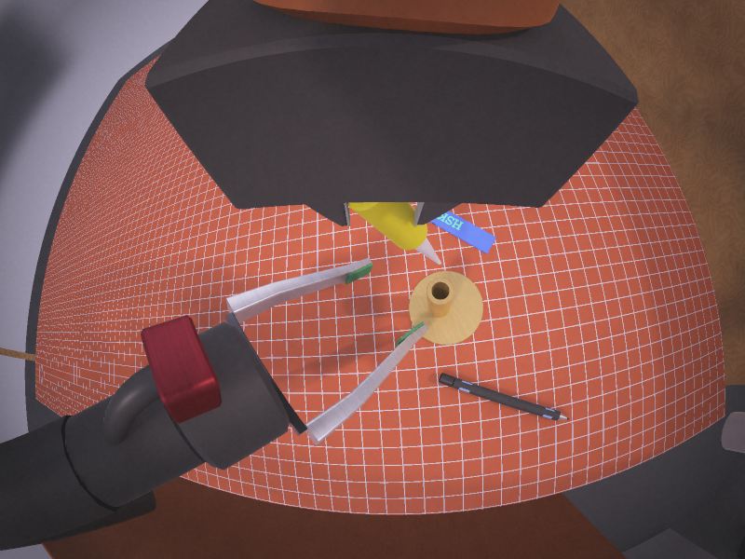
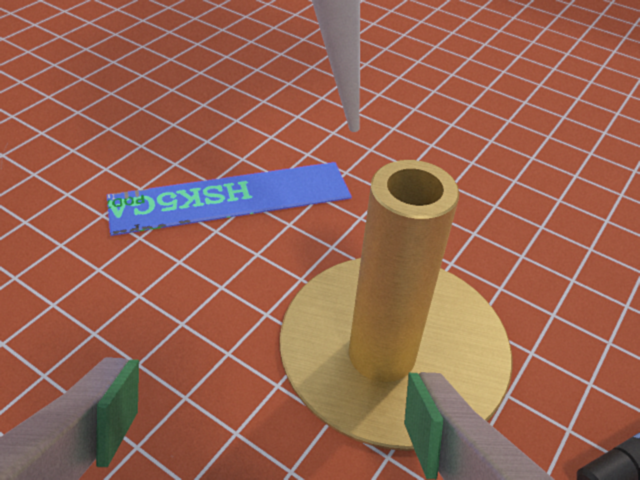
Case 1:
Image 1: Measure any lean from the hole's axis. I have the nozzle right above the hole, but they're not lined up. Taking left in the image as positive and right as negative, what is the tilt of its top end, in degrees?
17°

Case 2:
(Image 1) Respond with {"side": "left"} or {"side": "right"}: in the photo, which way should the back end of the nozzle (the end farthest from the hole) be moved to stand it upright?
{"side": "right"}

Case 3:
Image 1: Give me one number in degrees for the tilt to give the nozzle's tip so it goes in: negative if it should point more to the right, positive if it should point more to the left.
+17°

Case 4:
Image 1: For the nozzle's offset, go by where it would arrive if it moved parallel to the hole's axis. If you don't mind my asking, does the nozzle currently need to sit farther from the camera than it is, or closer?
closer

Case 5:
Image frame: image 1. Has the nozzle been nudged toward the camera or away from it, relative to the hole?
Away from it

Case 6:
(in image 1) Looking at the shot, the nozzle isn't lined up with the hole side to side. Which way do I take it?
Right

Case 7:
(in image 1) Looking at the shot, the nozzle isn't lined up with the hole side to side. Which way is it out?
Left

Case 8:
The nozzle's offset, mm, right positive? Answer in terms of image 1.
-1.5 mm
